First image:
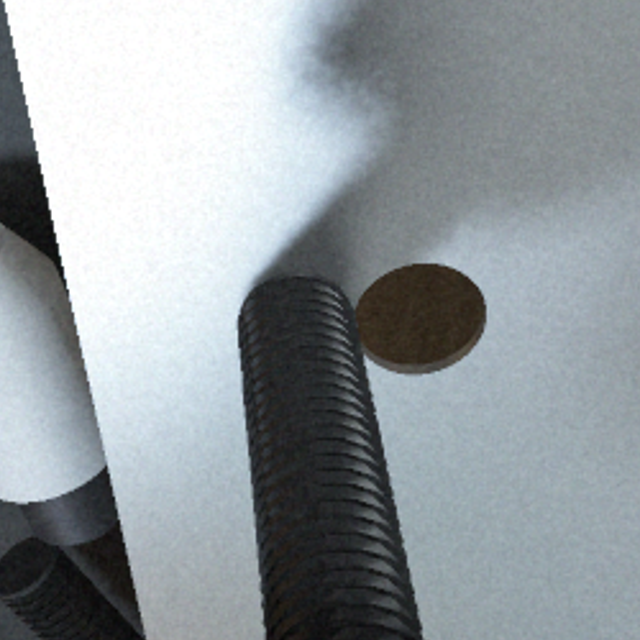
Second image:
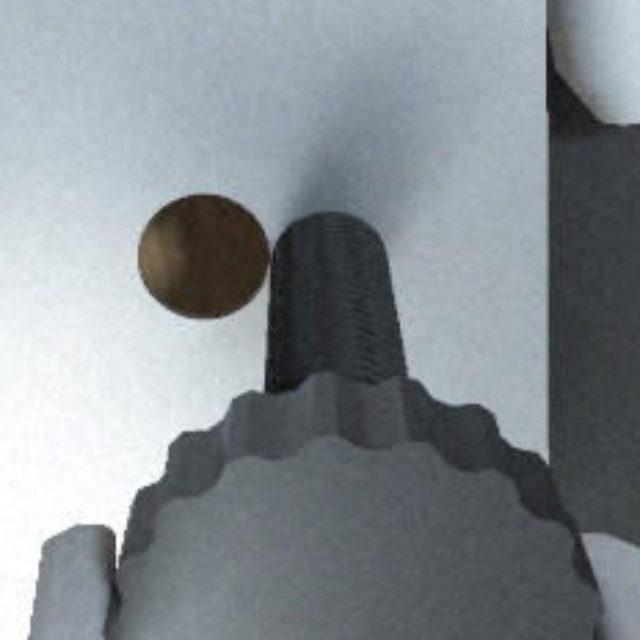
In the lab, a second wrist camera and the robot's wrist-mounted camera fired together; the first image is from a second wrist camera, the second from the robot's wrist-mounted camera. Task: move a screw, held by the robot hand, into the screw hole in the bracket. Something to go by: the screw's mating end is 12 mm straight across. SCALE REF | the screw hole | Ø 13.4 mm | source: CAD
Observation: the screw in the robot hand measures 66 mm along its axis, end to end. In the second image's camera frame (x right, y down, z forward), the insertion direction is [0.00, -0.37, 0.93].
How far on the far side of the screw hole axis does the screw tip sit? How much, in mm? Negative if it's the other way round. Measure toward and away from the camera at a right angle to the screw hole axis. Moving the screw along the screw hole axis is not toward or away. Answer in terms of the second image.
+2.2
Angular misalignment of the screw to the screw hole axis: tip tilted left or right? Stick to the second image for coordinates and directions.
Right
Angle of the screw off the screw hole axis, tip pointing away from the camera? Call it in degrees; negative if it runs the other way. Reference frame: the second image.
-1.3
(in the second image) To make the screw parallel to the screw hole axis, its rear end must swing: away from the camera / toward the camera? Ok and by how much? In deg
Toward, 1.3°
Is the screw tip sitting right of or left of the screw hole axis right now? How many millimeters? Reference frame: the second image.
Right, 12.3 mm
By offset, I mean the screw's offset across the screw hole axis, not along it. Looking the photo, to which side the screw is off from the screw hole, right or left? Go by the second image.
Right
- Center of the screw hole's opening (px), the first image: (419, 321)
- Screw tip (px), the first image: (295, 319)
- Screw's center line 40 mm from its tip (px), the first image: (338, 603)
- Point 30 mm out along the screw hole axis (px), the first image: (451, 527)
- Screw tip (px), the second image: (328, 264)
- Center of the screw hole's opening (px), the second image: (203, 257)
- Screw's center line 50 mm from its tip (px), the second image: (343, 519)
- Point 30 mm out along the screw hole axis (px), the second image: (203, 373)
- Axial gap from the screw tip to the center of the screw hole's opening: 0.5 mm
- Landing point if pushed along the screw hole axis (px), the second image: (327, 262)
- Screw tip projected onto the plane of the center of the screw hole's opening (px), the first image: (295, 316)
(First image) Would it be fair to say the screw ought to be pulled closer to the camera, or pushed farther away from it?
pushed
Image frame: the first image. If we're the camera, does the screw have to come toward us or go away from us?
away from us
